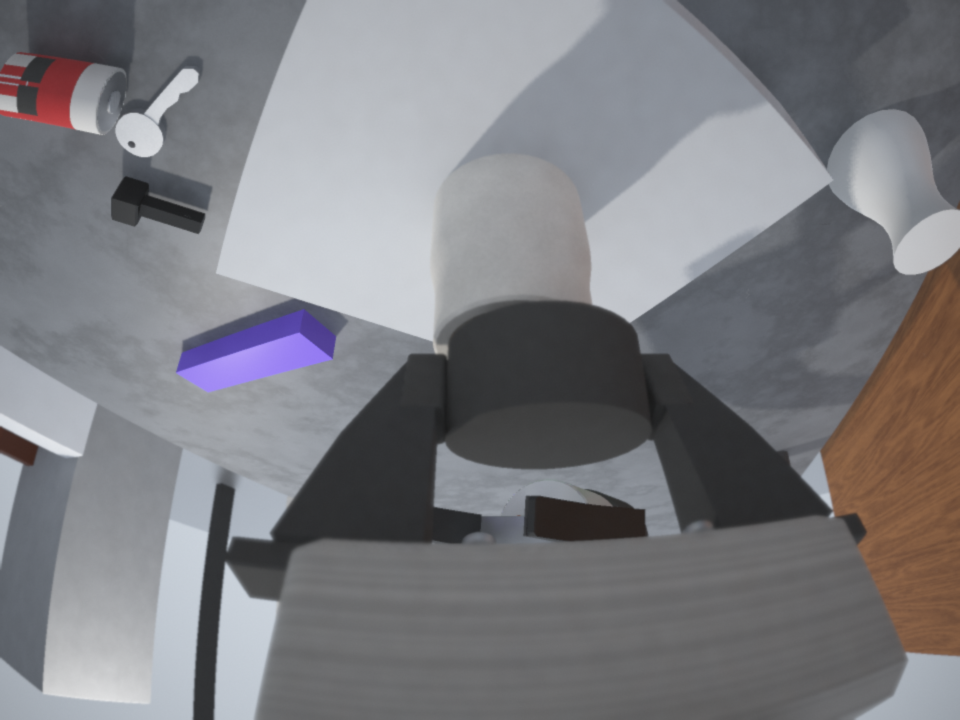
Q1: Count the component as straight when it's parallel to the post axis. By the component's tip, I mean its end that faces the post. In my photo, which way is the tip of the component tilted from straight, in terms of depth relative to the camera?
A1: Toward the camera
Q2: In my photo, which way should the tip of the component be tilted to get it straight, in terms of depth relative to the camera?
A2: Away from the camera
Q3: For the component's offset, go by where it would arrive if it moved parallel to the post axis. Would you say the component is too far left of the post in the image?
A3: No
